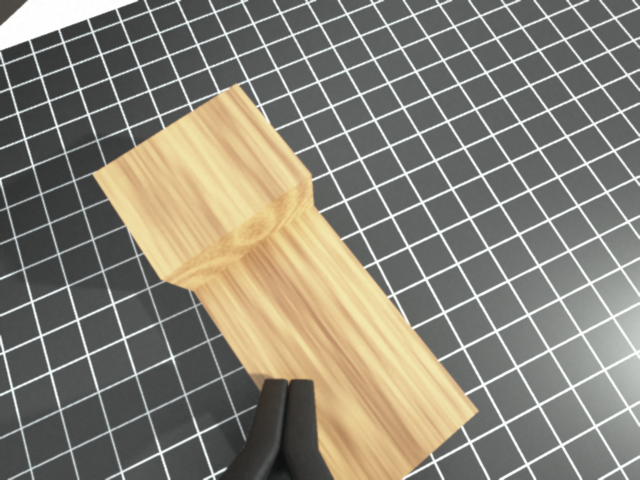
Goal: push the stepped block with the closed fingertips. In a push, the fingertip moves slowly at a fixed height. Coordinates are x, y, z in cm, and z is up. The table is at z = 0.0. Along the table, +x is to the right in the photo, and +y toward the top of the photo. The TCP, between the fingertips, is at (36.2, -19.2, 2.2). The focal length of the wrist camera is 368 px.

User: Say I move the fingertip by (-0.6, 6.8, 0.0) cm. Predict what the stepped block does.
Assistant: It slides along with almost no turn.
